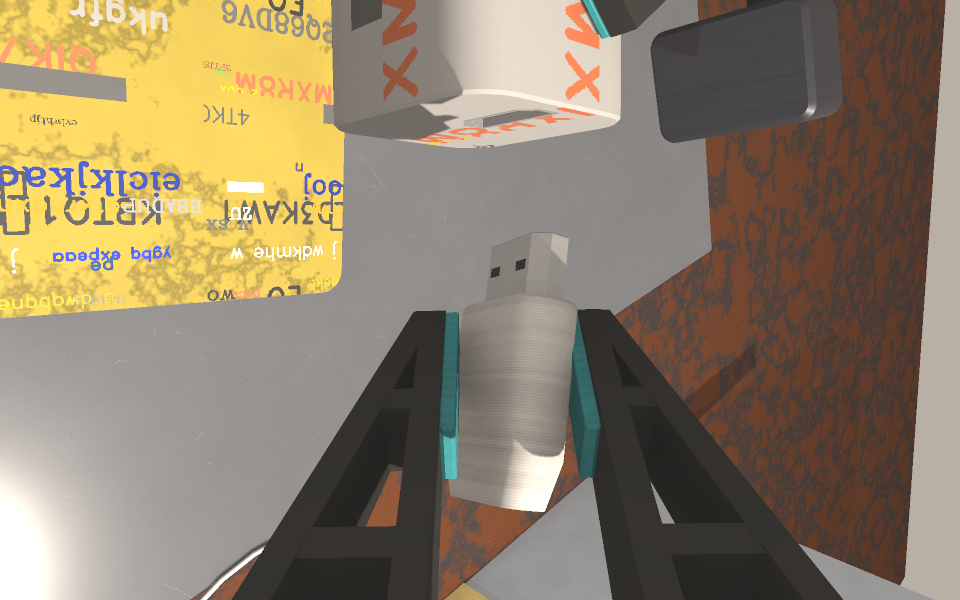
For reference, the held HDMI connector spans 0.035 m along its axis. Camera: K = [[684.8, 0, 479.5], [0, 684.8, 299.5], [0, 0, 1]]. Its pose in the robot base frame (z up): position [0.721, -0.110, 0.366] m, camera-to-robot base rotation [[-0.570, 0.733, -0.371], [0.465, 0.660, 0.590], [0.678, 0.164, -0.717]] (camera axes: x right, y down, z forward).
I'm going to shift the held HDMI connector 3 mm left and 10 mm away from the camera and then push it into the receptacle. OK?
Not yet. Tilt the held HDMI connector's tail end 7 degrees right and 17 degrees away from the camera, pivoting on its tip. Roll it 13 degrees clockwise, as seen from its tail end. Then make that move, and push it straight in.
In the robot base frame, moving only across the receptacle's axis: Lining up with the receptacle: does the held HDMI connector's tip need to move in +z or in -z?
-z
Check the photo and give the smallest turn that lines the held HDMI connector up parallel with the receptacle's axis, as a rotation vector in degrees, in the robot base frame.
[-6, 3, 17]
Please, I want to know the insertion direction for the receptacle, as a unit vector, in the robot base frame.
[-0.70, -0.70, -0.12]
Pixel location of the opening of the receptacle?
[504, 118]
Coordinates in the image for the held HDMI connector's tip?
[524, 243]
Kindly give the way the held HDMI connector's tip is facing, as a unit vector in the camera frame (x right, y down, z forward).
[0.12, -0.97, 0.22]
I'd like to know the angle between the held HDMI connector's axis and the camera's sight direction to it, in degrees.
72
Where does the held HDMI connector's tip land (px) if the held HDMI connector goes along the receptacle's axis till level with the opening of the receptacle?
[523, 103]
